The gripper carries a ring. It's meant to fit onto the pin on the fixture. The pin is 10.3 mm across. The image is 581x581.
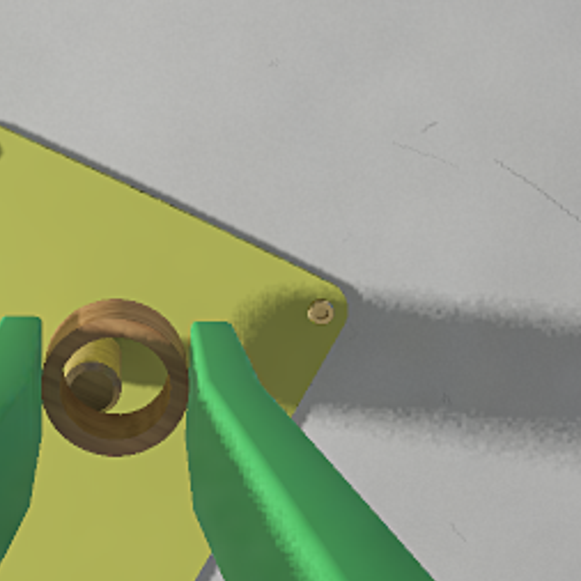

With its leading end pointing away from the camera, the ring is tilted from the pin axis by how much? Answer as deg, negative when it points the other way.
0
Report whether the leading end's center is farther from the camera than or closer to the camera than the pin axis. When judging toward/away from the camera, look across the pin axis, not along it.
Closer
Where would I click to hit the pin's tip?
(91, 391)
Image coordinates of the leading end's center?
(115, 365)
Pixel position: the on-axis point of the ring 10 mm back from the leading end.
(115, 387)
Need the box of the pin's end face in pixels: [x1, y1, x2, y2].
[69, 370, 114, 411]
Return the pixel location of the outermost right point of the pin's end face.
(114, 392)
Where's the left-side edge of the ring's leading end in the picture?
(45, 361)
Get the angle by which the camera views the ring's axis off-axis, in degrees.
21
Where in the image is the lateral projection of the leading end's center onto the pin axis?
(91, 391)
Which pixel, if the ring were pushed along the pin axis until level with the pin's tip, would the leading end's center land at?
(115, 365)
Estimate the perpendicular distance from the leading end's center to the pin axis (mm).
6.4
